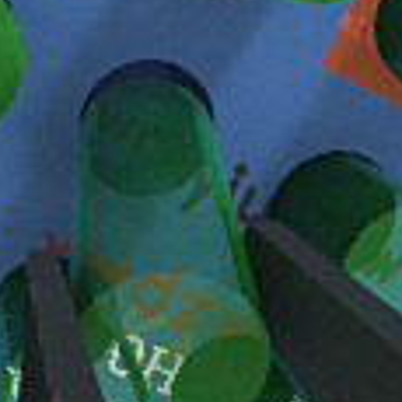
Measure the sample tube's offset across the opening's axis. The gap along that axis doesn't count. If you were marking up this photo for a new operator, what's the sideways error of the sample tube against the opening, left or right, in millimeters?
Left, 2 mm
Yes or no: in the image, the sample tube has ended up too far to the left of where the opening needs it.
Yes
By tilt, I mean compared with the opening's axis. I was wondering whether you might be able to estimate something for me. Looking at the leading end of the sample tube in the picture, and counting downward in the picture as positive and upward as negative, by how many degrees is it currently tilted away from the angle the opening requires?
-12°
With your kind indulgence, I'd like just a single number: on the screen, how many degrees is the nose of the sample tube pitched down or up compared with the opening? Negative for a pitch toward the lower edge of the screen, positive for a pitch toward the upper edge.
+12°
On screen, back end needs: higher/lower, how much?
Higher, 12°
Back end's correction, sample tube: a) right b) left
a
